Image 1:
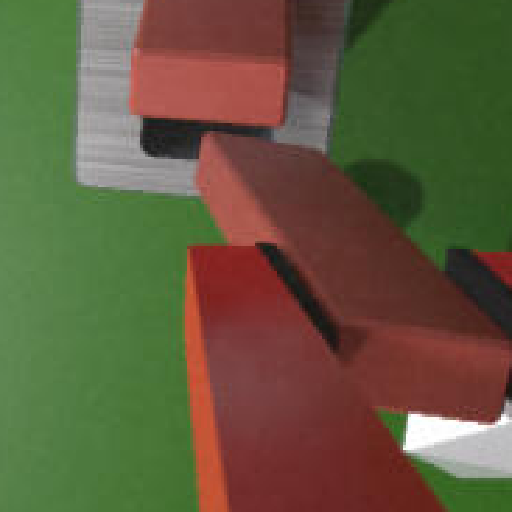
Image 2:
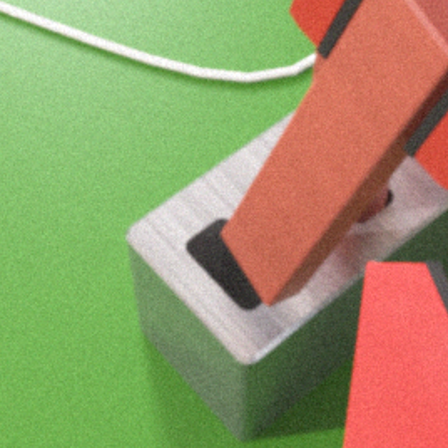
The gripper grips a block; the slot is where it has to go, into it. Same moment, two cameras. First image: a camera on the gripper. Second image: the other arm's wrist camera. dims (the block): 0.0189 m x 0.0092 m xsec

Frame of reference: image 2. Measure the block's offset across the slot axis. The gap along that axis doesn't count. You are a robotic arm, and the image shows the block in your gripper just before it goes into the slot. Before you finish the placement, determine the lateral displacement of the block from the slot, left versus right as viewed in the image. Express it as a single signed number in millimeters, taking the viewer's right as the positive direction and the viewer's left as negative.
+5.2 mm

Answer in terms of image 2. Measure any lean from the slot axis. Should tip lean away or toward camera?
away

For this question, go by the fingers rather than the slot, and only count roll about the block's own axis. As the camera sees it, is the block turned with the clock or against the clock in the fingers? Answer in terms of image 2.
with

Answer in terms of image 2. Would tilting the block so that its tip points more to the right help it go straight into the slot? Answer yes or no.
yes

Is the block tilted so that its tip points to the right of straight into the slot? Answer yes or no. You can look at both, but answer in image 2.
no

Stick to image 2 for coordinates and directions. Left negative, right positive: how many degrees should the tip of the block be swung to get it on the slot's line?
18°

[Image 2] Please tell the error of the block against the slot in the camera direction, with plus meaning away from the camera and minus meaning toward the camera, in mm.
-6.1 mm

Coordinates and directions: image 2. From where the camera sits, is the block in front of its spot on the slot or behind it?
in front

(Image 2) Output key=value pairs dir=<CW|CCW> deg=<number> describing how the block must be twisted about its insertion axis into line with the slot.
dir=CCW deg=8

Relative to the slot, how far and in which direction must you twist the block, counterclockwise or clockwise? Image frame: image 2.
Twist it 8° counterclockwise.
